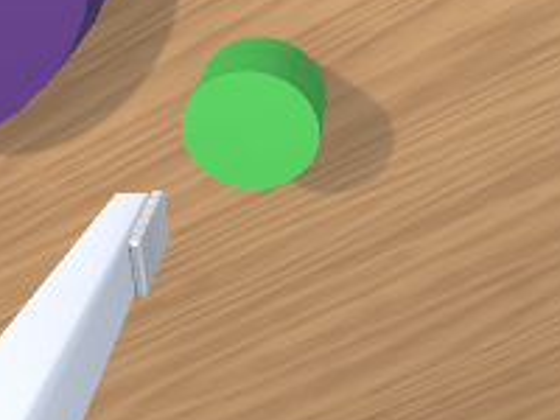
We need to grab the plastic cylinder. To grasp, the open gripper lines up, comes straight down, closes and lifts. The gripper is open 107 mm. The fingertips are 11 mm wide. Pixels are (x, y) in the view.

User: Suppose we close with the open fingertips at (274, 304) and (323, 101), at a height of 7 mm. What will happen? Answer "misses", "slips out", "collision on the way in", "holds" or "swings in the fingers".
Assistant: collision on the way in
